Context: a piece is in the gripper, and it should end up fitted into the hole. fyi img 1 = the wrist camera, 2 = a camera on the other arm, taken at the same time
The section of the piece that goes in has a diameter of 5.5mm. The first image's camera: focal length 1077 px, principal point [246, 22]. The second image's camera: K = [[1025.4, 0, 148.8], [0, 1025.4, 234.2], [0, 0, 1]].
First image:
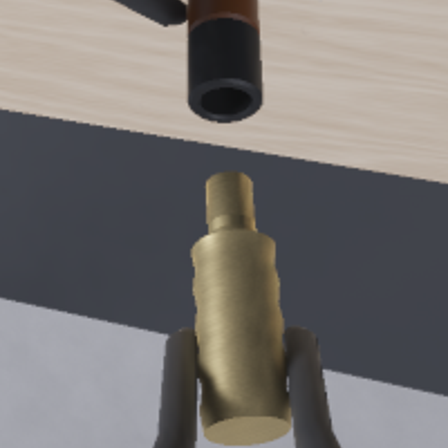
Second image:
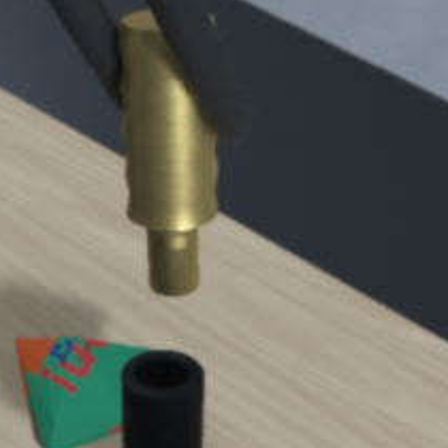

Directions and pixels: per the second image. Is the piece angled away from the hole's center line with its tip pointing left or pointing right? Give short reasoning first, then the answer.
Tip at [173, 285]
20 mm back along its center line: [169, 109]
If it were straight, that would be at [176, 111]
The difference has a component of 6.7 px left
At about 9.98 px/mm, that's 6.7 / 9.98 = 0.7 mm
Its back end leans asin(0.7 / 20) = 2° that way, so its tip points right
=> Right
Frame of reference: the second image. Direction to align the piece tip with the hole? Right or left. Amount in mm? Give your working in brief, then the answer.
Tip at [173, 285], hole at [163, 370]
Gap along the axis ≈ 10.1 mm
Pushed straight in, it lands at [172, 362]
Its miss has a component of 9.6 px right
Scale that way ≈ 8.88 px/mm
Offset = 9.6 / 8.88 = 1.1 mm
=> Left, 1.1 mm
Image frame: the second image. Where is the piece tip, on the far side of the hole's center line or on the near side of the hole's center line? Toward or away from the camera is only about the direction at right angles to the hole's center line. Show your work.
The second image: tip at [173, 285], hole at [163, 370]
The first image: tip at [228, 182], hole at [225, 103]
Let g be the gap along the axis, d the offset away from the second image's camera, and s the offset to the right in the second image
s ≈ 1.1 mm
In the second image it looks 9.2 mm out along the axis: 0.82 g + 0.57 d = 9.2
In the first image it looks 0.1 mm across the axis (right is positive): 0.6 d - 0.8 s = 0.1
Solving: g = 10.1 mm, d = 1.6 mm
=> Far side
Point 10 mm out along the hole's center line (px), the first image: [227, 173]
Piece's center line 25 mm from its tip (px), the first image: [244, 390]
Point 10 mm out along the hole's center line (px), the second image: [163, 293]
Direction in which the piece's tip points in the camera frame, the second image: [0.03, 0.90, 0.43]
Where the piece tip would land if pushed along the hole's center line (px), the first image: [226, 112]
